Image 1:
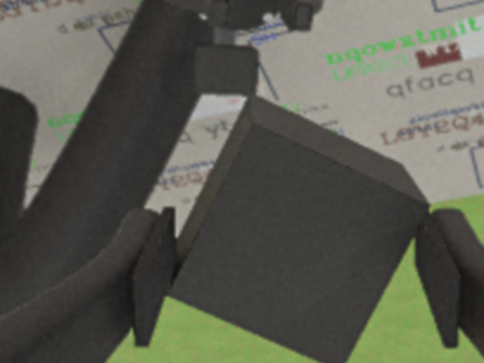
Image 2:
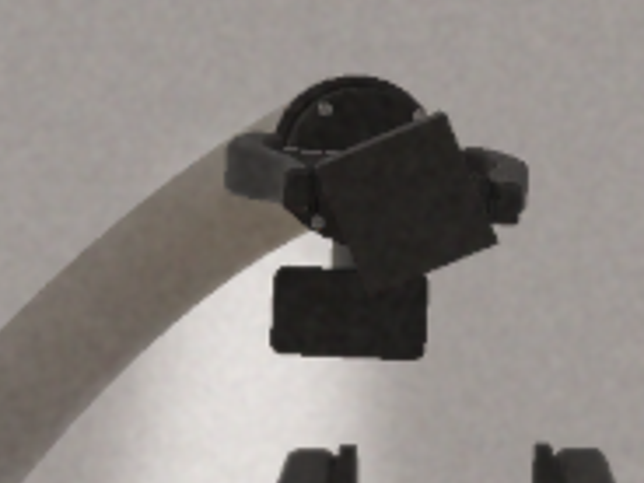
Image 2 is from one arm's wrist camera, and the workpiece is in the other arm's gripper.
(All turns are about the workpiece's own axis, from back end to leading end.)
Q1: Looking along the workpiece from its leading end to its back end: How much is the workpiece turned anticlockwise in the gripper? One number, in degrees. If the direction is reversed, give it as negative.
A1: 26.9
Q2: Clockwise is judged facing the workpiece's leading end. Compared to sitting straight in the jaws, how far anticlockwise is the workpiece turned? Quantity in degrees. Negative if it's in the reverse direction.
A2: 26.9
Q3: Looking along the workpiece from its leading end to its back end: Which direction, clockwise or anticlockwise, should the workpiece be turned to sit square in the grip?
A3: clockwise
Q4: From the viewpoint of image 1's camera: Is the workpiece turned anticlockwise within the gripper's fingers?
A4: no
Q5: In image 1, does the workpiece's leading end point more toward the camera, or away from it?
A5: away
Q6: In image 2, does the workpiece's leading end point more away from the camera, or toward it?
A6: toward
